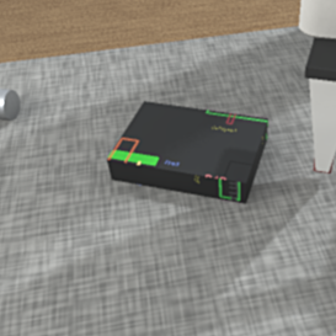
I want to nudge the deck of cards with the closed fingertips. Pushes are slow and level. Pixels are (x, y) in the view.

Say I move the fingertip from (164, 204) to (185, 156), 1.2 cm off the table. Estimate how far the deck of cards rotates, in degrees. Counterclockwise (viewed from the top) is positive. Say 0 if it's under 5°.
0
